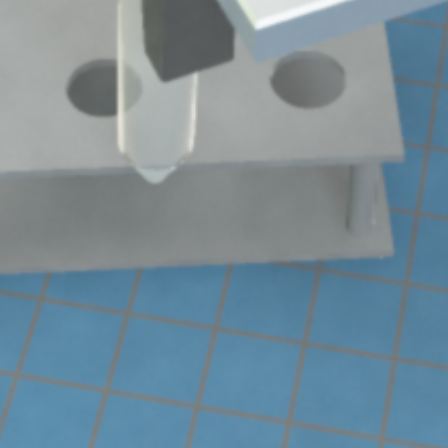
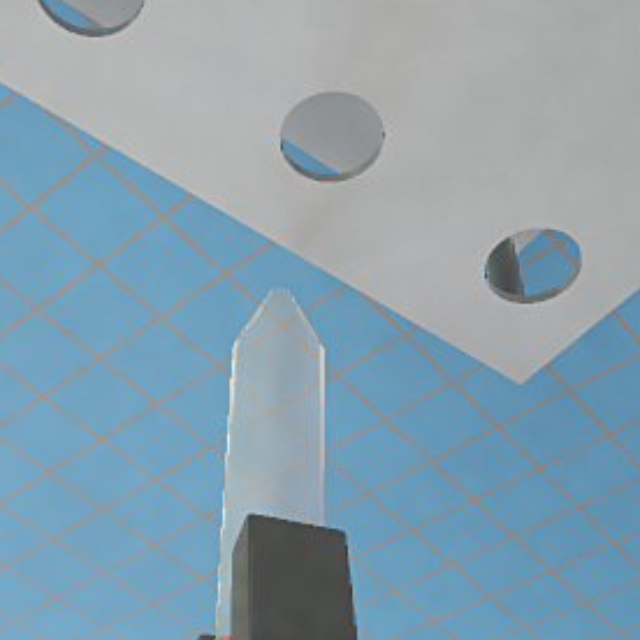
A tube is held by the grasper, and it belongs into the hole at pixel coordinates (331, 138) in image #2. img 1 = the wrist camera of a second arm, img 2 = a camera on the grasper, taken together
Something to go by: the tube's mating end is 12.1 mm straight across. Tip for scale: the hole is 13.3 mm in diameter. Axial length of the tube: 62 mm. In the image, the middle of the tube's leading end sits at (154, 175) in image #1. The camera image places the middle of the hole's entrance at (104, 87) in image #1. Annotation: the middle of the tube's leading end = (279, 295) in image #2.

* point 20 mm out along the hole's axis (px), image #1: (99, 9)
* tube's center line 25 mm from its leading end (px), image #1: (157, 87)
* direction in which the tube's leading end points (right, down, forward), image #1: [-0.05, 0.63, 0.77]
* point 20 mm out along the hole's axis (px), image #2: (337, 233)
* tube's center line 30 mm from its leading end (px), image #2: (274, 469)
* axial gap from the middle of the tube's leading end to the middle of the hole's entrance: 3.5 mm
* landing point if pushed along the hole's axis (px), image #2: (279, 279)
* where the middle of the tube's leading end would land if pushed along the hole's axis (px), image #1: (155, 188)
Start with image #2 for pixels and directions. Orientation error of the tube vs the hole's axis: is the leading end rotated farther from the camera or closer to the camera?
closer
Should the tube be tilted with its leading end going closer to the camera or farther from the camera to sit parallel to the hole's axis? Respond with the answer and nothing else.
farther
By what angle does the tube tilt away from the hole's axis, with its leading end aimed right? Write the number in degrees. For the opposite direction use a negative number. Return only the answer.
1
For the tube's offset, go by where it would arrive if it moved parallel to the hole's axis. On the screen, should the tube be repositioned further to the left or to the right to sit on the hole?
It should be repositioned further to the right.
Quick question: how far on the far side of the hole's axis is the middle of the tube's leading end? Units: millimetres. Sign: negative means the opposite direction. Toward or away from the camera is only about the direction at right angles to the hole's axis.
22.5
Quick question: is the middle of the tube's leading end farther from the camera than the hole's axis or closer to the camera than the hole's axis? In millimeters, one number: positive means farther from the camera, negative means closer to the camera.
22.5
